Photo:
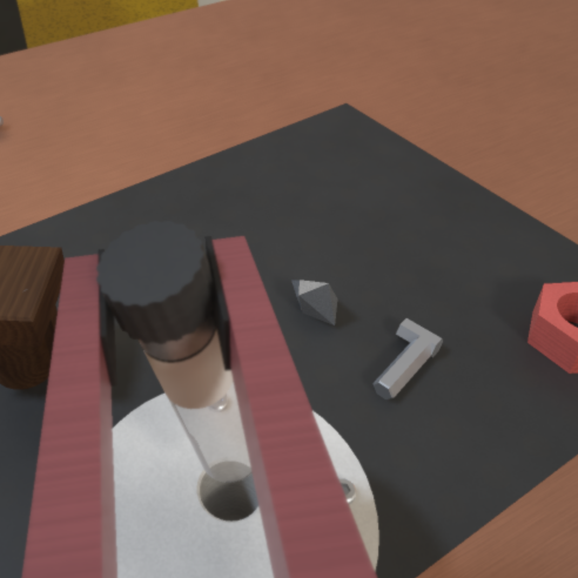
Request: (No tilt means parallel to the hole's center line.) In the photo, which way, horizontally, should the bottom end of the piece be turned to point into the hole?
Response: Left
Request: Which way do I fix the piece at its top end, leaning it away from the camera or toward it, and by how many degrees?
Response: Away from the camera, 5°
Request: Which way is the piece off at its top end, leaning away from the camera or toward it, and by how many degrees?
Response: Toward the camera, 5°
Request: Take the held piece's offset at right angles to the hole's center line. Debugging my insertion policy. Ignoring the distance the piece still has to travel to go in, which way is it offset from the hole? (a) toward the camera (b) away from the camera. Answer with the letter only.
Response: a
